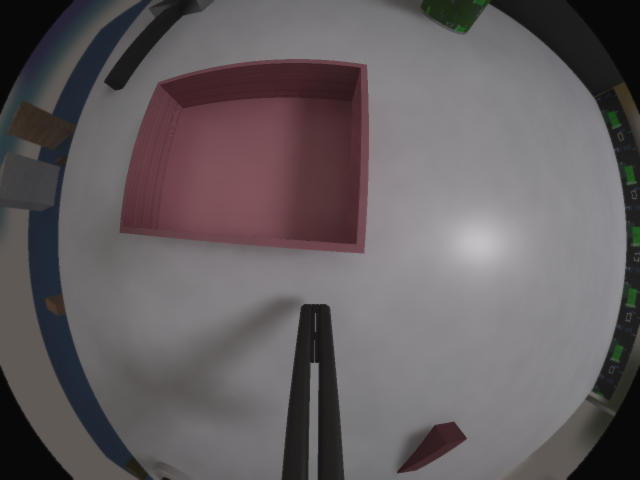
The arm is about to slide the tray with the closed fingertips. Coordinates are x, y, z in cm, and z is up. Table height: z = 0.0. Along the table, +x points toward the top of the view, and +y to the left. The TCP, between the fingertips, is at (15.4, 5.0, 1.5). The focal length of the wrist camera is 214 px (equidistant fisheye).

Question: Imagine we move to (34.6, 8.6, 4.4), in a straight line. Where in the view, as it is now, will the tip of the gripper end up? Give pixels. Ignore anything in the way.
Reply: (266, 25)

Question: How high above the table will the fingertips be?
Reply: 4.4 cm

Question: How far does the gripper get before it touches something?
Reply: About 3.4 cm

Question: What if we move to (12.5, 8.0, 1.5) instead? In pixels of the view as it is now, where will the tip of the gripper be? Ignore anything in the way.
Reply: (268, 346)

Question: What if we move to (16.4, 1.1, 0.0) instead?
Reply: (374, 283)
